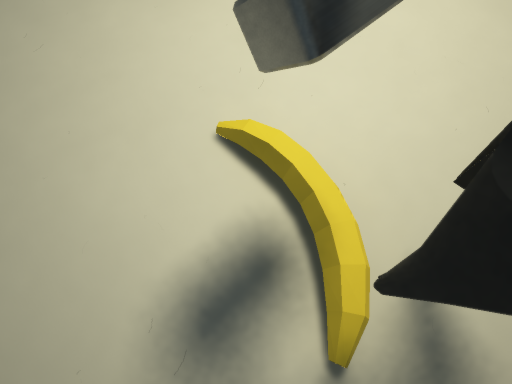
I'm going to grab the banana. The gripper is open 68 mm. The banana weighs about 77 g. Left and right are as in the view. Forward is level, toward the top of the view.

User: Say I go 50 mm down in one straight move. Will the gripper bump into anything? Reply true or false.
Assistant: true
